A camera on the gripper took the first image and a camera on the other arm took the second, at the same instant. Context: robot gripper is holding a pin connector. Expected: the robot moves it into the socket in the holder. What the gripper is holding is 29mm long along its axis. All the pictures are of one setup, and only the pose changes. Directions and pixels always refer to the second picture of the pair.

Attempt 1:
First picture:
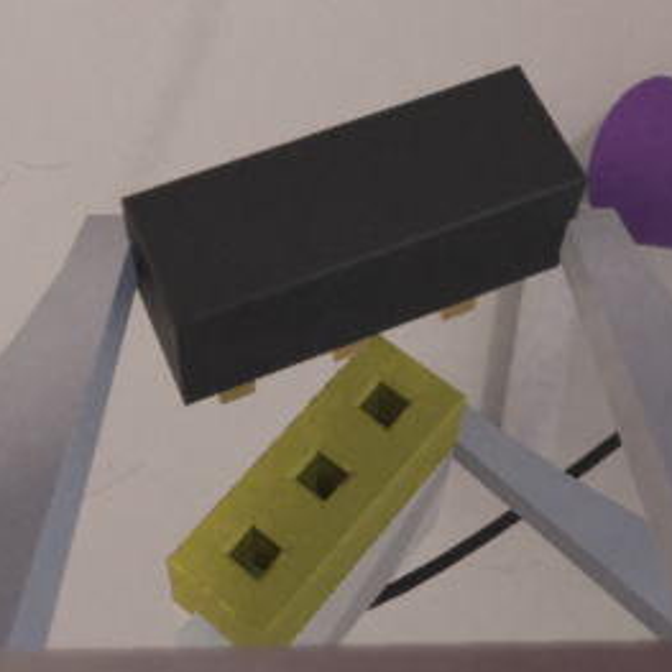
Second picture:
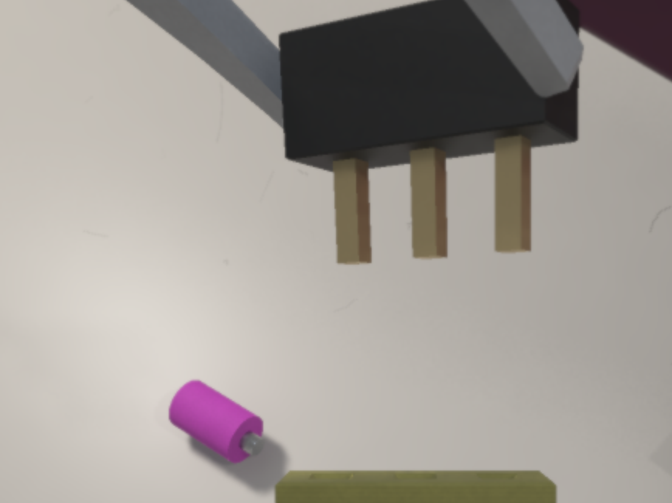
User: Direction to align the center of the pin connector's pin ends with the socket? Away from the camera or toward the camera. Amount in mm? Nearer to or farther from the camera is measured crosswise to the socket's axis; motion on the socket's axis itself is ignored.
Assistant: 0.1 mm away
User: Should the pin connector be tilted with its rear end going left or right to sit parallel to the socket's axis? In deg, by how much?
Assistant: 2° right
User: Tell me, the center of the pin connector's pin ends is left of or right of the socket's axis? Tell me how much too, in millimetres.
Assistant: 2.0 mm right
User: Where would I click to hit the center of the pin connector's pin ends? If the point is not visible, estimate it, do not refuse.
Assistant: [430, 257]

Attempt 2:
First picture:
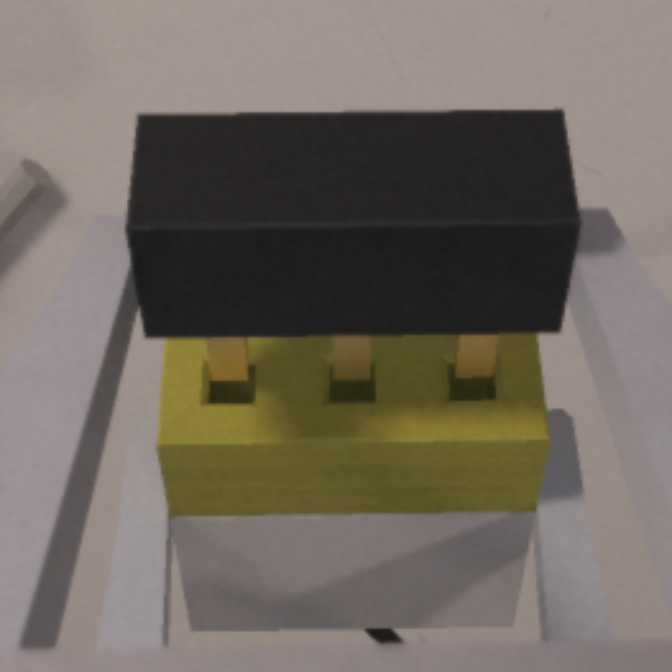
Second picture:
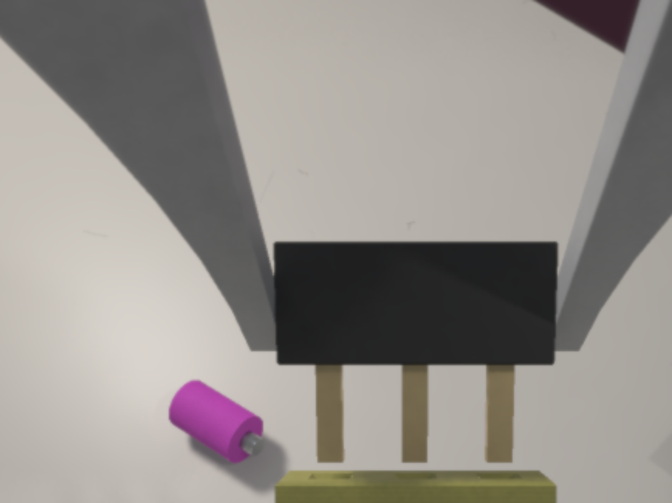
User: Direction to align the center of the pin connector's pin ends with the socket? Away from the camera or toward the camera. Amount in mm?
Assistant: 0.4 mm toward
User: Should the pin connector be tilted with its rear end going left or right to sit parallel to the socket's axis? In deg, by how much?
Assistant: 0°
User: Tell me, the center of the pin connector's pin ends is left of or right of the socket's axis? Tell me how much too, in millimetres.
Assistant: 0.1 mm left
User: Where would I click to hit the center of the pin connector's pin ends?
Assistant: [414, 461]

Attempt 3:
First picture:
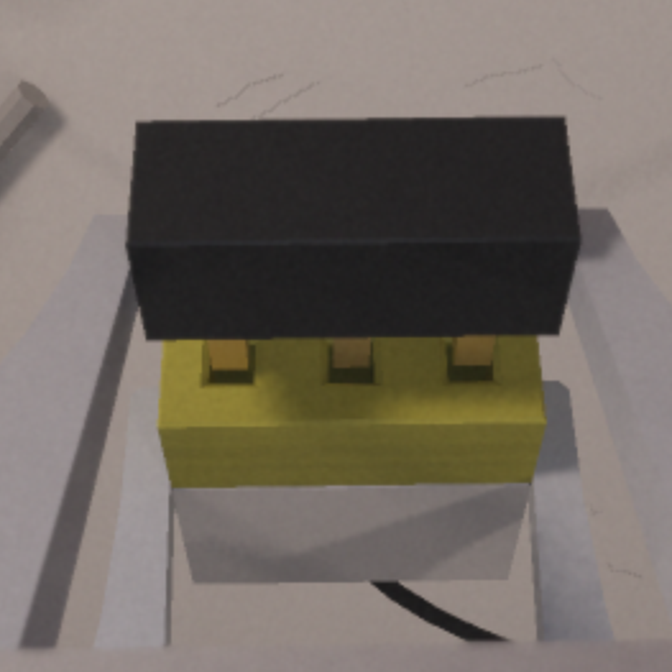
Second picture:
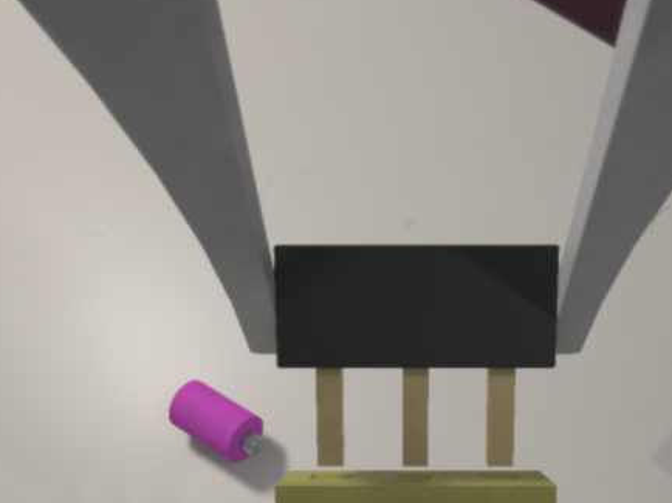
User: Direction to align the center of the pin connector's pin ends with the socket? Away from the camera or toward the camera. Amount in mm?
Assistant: 0.0 mm
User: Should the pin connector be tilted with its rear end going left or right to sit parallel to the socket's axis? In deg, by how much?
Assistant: 0°
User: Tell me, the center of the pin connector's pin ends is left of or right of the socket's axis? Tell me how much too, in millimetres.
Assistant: 0.0 mm
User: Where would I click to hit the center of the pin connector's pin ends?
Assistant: [415, 464]

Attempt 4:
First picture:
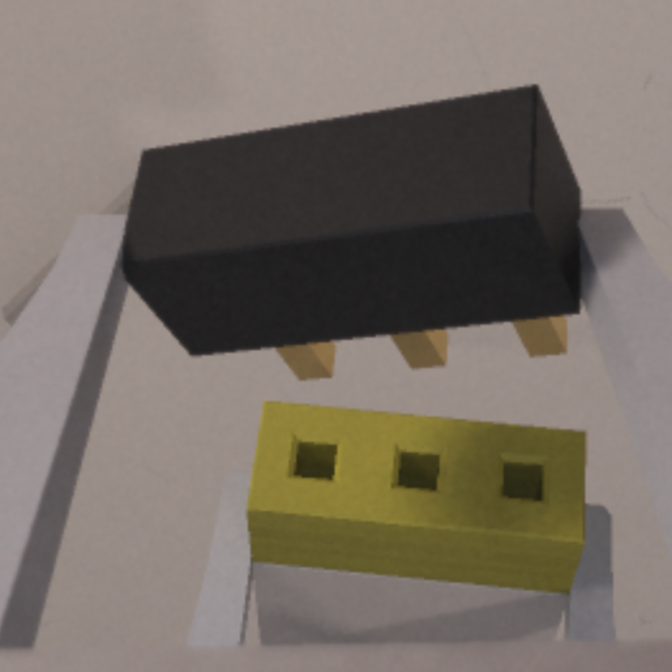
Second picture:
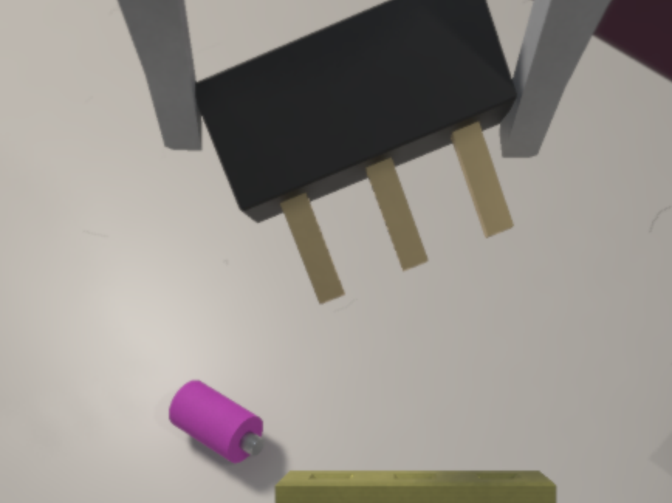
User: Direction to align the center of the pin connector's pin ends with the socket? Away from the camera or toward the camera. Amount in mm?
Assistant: 2.4 mm away
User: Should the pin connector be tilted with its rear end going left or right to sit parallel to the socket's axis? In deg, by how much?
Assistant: 21° right
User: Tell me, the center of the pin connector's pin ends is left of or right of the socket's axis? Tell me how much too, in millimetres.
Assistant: 0.0 mm
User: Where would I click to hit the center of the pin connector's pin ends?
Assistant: [415, 266]

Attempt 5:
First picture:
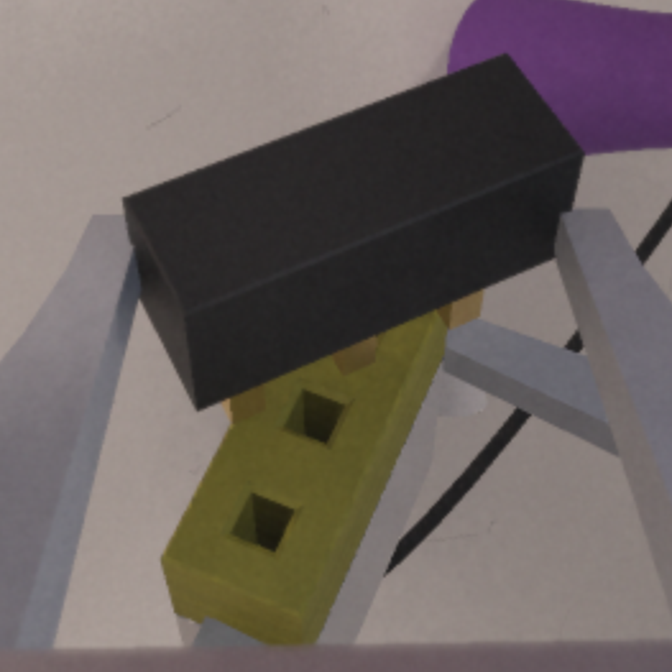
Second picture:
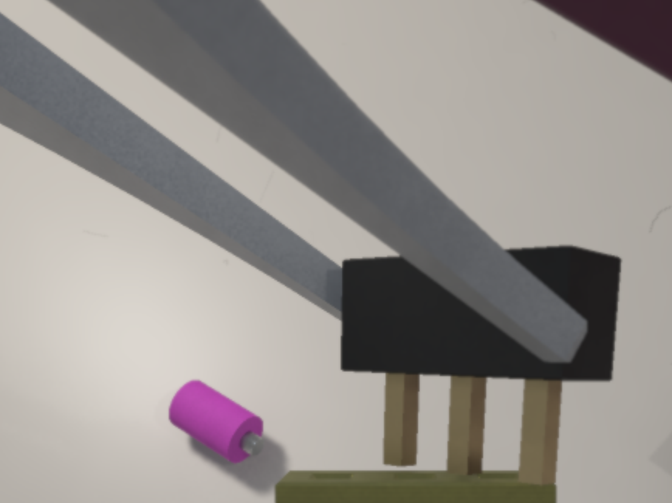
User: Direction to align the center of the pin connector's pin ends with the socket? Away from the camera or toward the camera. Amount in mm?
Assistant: 0.6 mm away
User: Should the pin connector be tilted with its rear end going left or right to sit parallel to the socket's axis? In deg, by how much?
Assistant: 2° left
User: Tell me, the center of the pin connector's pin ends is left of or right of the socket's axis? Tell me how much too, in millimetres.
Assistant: 7.0 mm right
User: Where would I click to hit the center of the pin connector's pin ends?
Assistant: [464, 473]
